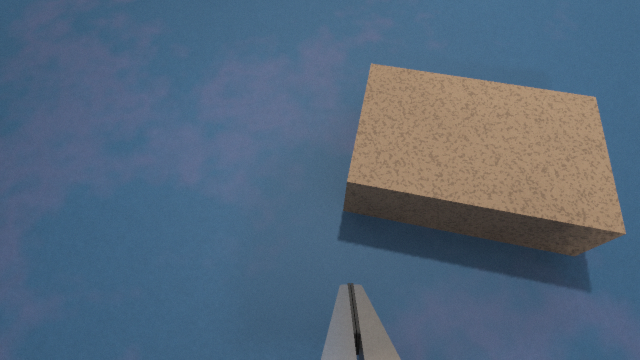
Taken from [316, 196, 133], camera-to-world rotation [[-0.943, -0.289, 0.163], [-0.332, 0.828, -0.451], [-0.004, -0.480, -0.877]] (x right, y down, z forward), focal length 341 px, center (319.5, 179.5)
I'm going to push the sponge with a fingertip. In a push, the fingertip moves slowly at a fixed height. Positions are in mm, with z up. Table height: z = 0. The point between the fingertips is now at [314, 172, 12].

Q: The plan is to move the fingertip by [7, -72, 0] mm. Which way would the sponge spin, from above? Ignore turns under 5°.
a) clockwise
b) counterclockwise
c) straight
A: a

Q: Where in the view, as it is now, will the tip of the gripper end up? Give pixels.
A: [382, 128]

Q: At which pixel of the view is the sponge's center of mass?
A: [467, 154]

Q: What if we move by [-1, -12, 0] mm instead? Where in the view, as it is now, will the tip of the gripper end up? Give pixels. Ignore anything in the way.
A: [361, 259]

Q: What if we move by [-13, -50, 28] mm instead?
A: [439, 142]

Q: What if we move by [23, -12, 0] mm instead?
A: [299, 240]

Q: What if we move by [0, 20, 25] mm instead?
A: [333, 352]
